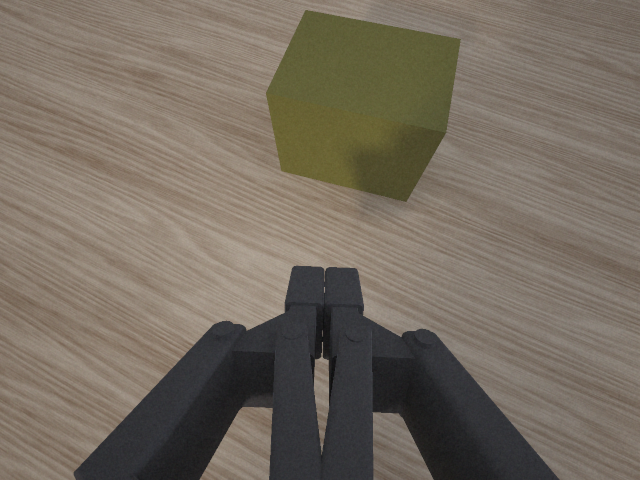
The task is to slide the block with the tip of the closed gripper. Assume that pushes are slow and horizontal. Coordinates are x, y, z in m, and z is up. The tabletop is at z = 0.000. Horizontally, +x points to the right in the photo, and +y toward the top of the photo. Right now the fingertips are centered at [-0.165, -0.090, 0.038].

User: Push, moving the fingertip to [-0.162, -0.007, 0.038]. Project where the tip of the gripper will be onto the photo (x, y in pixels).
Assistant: [328, 105]

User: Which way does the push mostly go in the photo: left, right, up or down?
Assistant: up

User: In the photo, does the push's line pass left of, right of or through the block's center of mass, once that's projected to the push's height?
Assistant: Left of it

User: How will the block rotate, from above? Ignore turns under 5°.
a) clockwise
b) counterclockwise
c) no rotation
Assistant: a

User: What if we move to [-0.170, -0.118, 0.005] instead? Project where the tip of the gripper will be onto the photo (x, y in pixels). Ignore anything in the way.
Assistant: [308, 379]

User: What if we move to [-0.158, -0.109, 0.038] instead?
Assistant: [346, 356]
